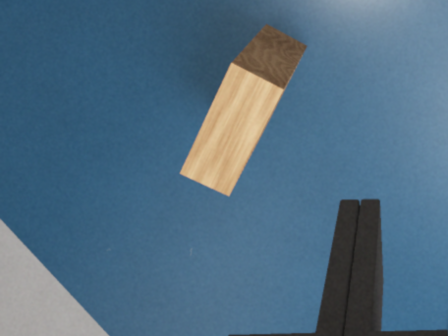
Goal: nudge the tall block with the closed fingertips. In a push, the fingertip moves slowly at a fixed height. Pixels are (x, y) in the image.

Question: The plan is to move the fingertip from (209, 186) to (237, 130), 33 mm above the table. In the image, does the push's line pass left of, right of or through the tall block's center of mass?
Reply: Through it

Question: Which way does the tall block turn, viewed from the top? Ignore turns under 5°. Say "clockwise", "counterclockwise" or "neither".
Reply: neither
